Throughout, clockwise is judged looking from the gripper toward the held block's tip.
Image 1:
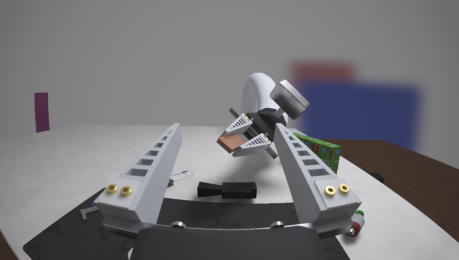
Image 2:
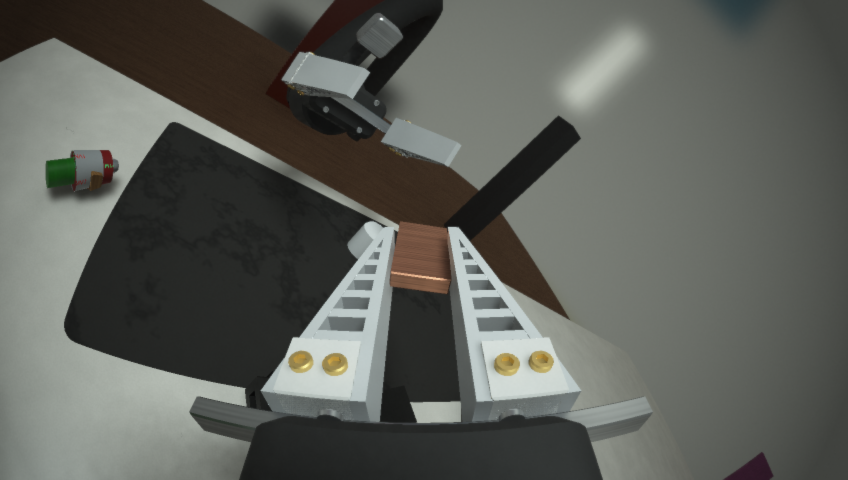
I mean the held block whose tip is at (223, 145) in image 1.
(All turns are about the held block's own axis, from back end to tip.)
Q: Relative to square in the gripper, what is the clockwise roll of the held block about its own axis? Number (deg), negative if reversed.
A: 8.7
